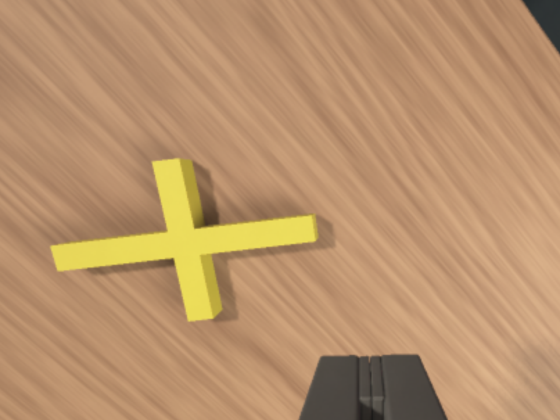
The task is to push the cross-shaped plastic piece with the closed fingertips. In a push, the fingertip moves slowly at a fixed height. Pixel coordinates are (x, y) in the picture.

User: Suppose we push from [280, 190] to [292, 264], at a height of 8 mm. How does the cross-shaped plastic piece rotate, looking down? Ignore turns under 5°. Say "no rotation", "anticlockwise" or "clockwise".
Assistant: clockwise
